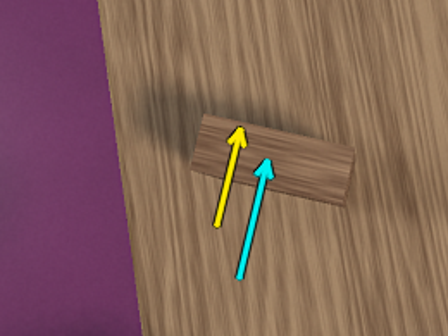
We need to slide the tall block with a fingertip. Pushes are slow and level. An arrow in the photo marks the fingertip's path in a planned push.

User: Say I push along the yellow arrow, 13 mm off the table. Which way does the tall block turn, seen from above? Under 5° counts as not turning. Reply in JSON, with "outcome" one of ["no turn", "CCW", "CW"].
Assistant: {"outcome": "CW"}
